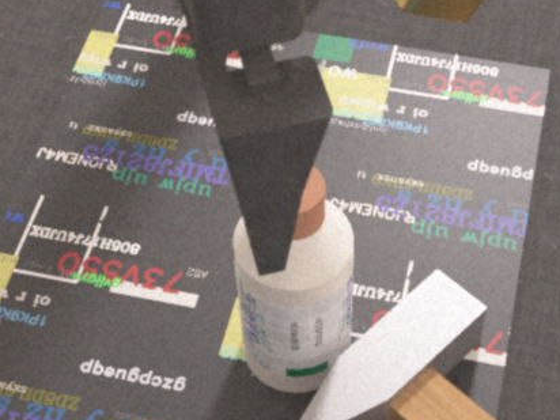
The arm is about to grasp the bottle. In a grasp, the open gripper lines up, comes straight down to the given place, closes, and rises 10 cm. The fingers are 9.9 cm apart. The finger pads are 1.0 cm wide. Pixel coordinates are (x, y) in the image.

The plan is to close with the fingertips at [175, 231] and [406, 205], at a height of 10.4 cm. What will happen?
It's held firmly, and lifts cleanly.
